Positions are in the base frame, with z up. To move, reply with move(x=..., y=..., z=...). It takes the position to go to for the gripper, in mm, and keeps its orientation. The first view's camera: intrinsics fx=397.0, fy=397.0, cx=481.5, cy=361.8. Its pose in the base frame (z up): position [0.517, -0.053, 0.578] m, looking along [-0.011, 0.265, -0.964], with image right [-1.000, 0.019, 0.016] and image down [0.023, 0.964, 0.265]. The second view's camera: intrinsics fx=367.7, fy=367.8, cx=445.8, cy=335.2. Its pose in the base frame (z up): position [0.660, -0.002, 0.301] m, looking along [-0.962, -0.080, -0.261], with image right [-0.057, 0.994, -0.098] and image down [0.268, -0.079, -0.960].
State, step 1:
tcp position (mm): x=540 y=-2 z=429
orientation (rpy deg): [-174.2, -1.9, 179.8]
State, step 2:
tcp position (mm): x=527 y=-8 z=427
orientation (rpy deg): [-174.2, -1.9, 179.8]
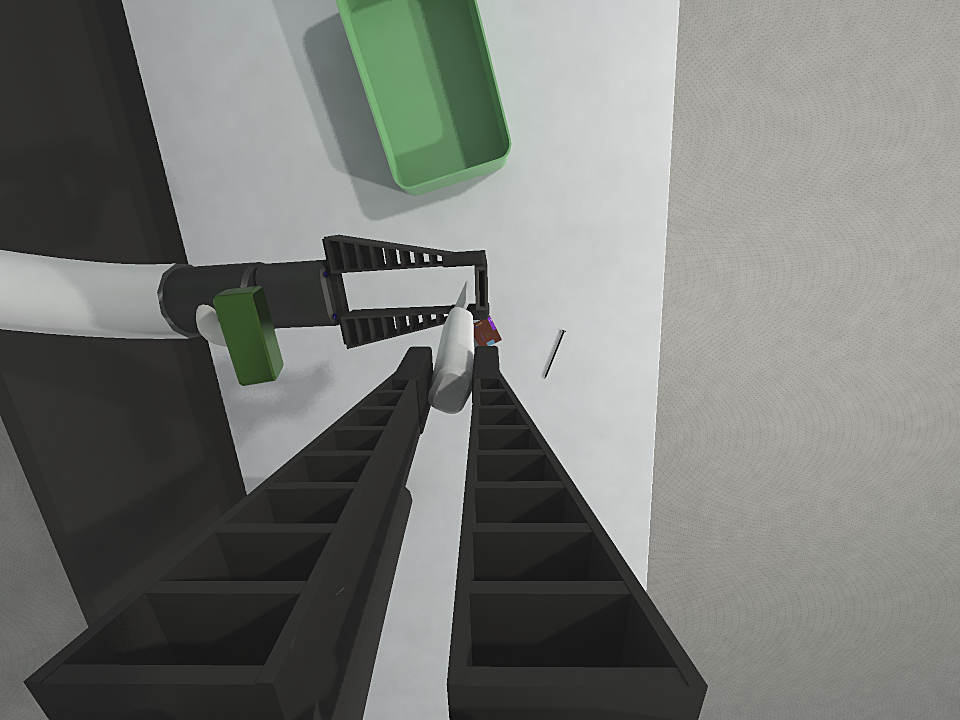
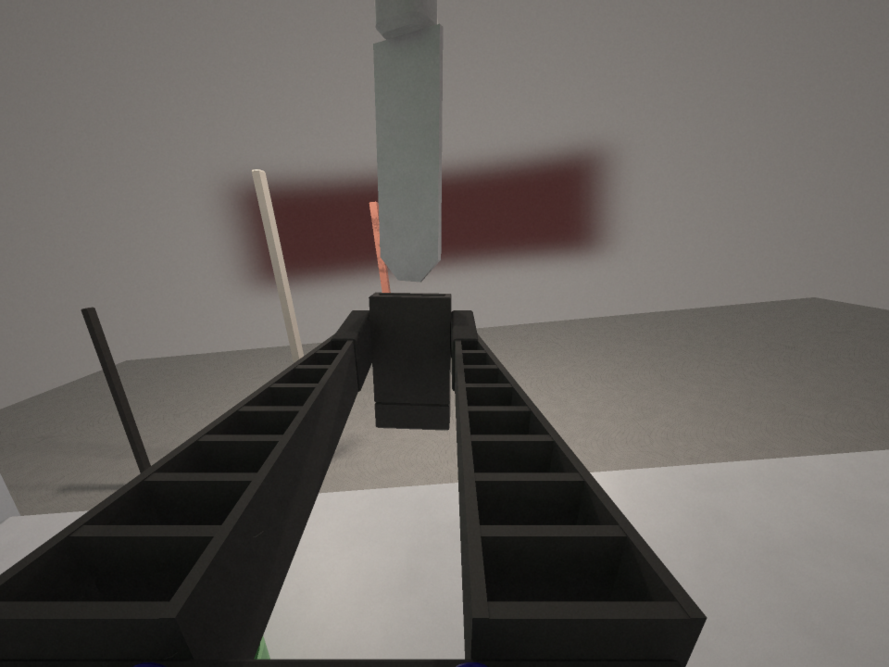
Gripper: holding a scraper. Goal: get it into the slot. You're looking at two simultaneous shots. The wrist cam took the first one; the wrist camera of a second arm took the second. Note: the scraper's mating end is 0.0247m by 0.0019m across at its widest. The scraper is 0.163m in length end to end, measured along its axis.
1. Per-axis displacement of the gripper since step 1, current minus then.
x=-13 y=-6 z=-2

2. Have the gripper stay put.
move(x=527, y=-8, z=427)
